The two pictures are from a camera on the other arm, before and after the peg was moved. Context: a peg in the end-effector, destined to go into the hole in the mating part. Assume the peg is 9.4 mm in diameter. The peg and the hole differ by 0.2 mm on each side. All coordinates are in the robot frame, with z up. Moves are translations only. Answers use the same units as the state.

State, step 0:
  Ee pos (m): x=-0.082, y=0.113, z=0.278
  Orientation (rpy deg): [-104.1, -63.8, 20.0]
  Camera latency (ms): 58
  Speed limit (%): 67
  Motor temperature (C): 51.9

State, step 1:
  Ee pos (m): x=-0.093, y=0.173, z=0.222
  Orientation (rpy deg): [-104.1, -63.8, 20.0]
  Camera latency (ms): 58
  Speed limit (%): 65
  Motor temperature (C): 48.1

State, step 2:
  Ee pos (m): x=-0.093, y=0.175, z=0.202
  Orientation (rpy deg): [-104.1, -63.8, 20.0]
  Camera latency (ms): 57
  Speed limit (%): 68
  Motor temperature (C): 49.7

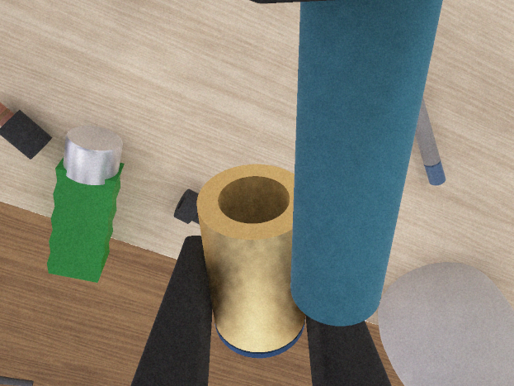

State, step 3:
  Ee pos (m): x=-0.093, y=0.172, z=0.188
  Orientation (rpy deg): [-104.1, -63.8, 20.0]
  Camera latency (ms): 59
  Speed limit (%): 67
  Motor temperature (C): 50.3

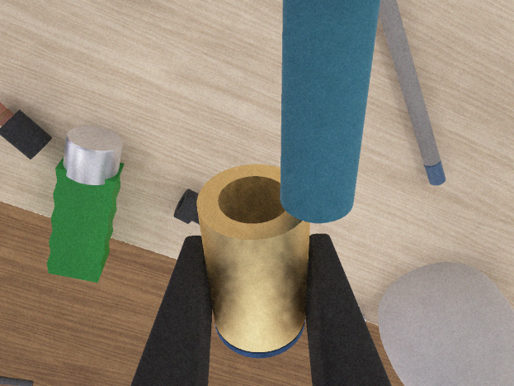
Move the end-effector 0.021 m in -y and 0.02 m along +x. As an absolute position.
x=-0.073, y=0.151, z=0.188
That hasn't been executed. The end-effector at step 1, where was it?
x=-0.093, y=0.173, z=0.222
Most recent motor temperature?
50.3 C
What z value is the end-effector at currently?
0.188 m
